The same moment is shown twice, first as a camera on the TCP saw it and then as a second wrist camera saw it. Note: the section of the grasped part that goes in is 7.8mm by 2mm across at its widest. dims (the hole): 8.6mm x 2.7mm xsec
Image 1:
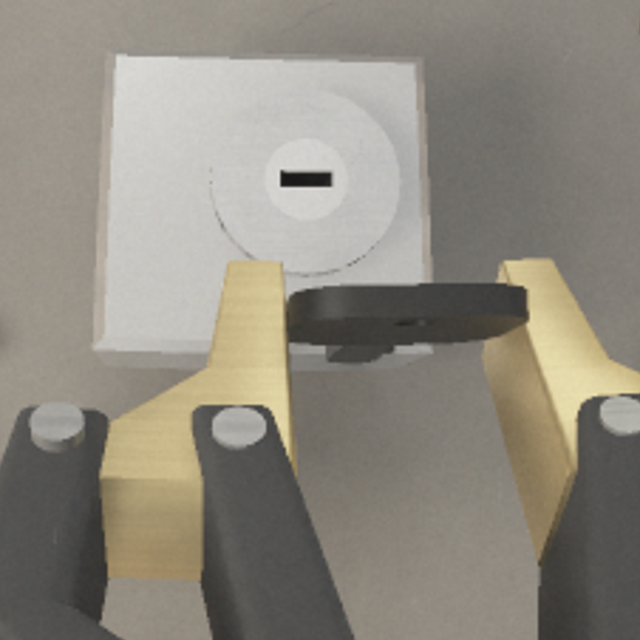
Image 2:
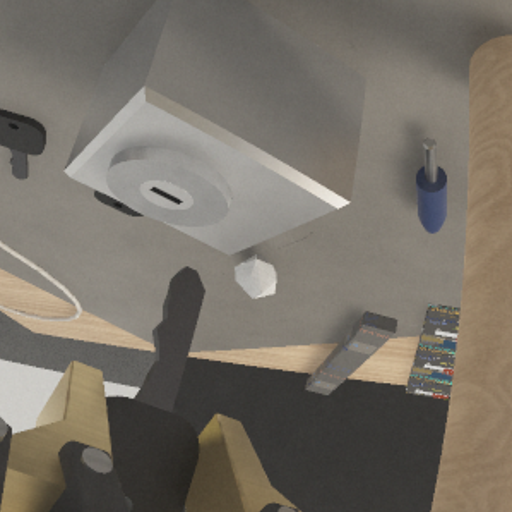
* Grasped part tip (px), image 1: x=352, y=355
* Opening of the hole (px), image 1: x=306, y=179
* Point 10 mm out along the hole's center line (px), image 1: x=313, y=163
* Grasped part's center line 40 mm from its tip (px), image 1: x=404, y=315
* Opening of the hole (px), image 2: x=166, y=195
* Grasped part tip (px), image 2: x=189, y=269
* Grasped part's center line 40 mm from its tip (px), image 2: x=127, y=478
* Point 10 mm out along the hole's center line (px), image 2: x=155, y=231
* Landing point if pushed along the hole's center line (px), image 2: x=223, y=143
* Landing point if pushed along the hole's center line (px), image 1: x=324, y=371
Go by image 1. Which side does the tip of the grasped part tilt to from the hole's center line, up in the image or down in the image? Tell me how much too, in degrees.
Down, 1°
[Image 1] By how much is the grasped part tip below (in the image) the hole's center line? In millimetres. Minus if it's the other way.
31.8
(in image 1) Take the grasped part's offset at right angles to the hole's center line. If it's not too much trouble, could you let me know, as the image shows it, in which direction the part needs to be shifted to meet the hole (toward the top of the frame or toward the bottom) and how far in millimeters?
Toward the top of the frame, 31.8 mm
